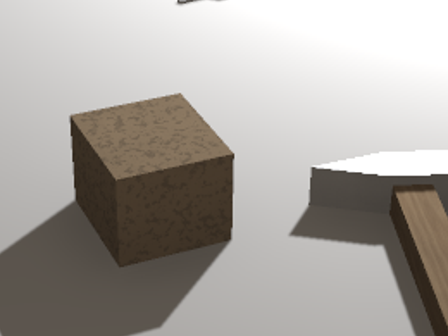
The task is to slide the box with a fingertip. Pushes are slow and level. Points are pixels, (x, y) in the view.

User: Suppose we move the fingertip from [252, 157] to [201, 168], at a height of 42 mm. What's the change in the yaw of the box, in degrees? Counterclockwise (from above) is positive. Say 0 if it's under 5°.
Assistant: -15

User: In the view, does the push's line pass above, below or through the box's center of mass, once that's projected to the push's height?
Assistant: Below it

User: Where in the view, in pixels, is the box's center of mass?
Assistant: [150, 177]

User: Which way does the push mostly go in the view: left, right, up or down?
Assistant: left
